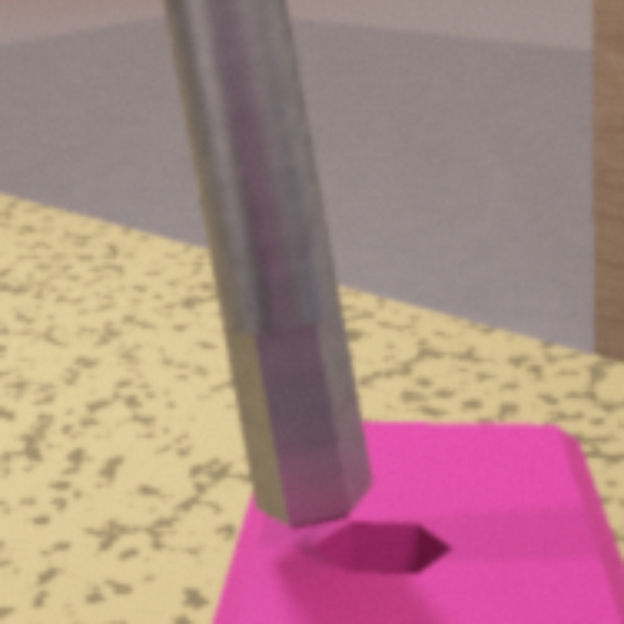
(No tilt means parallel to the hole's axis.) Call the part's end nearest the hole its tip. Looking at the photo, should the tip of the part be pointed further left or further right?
It should be pointed further left.
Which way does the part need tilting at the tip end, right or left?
Left
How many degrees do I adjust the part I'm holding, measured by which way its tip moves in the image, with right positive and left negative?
-9°
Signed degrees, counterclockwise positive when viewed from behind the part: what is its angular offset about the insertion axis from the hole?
+9
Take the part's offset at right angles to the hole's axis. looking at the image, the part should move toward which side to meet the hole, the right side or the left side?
the right side
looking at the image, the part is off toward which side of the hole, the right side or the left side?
the left side
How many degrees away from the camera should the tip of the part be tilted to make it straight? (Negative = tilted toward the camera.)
-4°
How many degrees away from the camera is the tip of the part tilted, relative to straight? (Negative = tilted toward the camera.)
4°
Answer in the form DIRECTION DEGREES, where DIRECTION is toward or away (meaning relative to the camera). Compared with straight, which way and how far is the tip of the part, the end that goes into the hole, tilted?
away 4
